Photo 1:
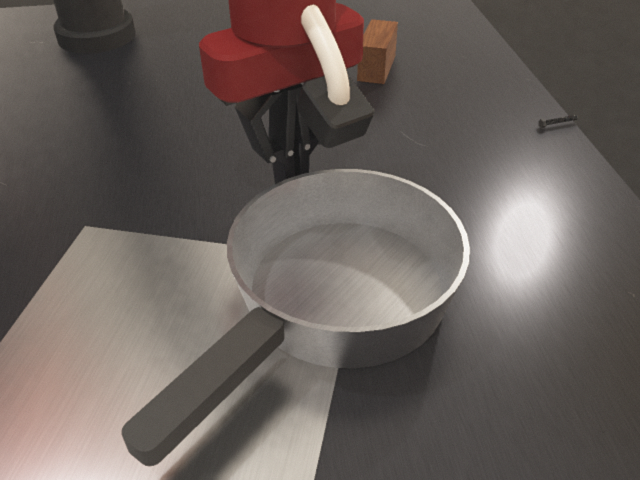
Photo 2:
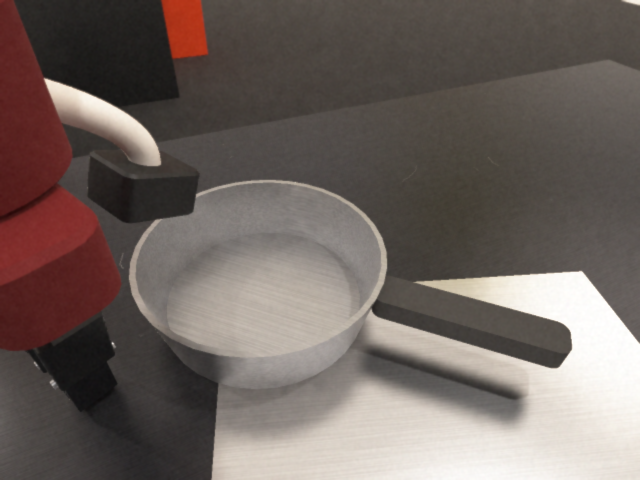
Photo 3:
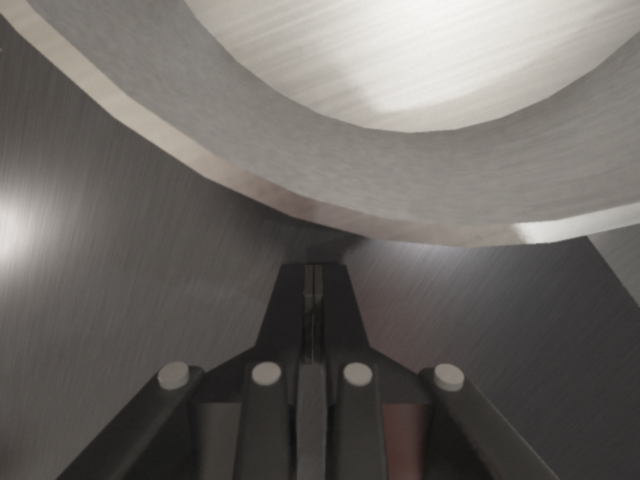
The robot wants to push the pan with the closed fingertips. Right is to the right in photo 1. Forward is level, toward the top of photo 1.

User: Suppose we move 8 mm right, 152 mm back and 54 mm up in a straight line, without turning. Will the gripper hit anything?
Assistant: Yes.
